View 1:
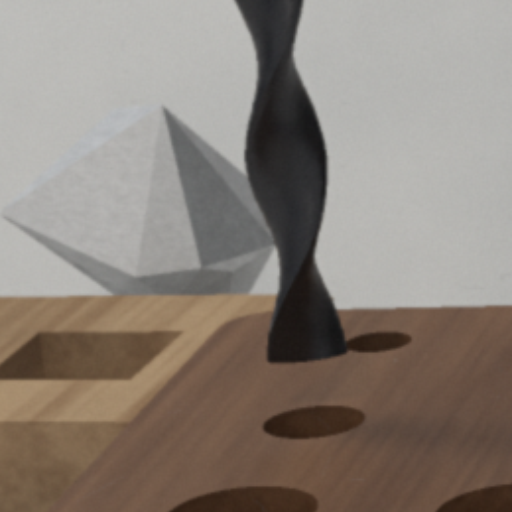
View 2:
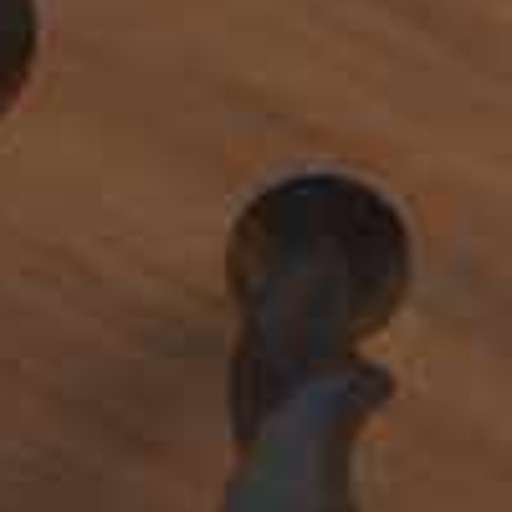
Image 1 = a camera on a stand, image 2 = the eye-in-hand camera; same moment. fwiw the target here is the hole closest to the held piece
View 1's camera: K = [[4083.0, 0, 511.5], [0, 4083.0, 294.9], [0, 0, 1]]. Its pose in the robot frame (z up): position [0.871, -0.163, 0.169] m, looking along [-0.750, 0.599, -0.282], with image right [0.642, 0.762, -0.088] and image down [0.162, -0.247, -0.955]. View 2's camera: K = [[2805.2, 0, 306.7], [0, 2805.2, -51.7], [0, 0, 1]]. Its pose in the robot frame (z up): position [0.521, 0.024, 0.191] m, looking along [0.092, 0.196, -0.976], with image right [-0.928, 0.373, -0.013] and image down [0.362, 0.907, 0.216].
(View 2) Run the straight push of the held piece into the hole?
Yes. It's lined up and straight, so guide it straight in.
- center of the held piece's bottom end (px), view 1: (307, 356)
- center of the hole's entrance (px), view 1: (313, 422)
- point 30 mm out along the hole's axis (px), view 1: (283, 143)
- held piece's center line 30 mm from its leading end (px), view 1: (276, 74)
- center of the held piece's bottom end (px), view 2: (314, 307)
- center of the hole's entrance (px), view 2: (318, 264)
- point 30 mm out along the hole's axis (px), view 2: (313, 472)
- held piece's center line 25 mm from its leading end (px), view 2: (309, 492)
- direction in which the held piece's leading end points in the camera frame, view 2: [0.01, -0.22, 0.98]
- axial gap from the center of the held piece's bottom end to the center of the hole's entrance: 7.2 mm
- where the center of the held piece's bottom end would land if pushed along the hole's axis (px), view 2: (315, 264)
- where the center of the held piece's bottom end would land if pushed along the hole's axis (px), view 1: (314, 422)
